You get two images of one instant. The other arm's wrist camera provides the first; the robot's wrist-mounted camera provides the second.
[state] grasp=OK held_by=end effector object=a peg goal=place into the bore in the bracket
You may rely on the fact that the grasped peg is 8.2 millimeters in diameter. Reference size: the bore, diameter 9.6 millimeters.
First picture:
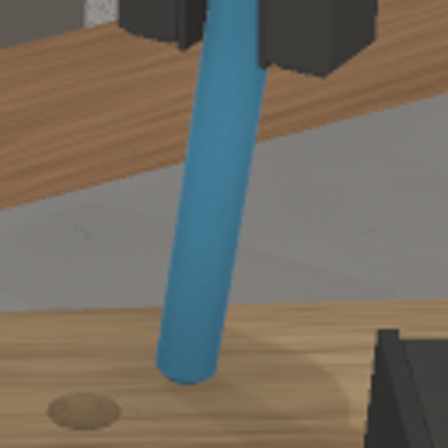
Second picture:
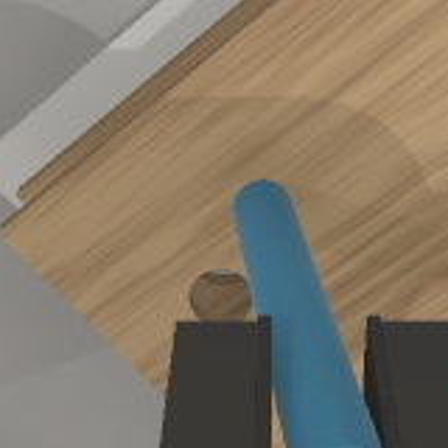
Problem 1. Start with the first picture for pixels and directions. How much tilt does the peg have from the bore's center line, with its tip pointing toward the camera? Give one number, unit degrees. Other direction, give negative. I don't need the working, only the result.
0

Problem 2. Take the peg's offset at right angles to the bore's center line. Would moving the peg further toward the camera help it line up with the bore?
Yes

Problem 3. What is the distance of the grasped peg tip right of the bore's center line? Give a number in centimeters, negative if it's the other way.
1.3

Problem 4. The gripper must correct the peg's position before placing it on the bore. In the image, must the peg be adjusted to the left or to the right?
To the left

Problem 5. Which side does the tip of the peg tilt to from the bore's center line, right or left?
Left

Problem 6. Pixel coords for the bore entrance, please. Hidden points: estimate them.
(84, 411)

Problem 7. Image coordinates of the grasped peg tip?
(184, 374)

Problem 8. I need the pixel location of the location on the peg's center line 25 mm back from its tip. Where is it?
(211, 204)

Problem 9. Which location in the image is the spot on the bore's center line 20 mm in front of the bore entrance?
(84, 272)

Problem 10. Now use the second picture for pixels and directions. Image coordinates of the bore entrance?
(221, 298)

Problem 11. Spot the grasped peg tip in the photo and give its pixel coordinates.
(261, 204)

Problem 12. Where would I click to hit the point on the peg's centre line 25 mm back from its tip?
(281, 275)

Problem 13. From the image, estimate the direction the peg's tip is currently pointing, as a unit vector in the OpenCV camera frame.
[-0.10, -0.48, 0.87]

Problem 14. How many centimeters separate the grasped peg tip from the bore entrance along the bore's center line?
0.0 cm

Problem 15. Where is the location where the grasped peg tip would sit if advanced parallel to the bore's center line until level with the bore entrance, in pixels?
(261, 203)

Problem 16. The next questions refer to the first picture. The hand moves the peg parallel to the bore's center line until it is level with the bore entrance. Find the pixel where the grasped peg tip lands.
(184, 377)

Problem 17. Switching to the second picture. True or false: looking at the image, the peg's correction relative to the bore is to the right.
False

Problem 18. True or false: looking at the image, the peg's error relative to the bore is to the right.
True
